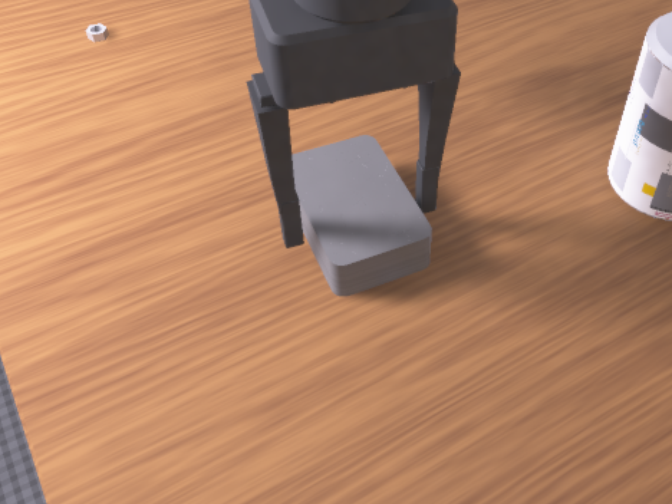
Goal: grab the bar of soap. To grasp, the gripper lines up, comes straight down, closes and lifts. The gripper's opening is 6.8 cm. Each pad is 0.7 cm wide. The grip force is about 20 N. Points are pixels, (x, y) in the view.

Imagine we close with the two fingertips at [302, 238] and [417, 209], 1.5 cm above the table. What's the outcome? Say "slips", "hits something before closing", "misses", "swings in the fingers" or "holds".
holds
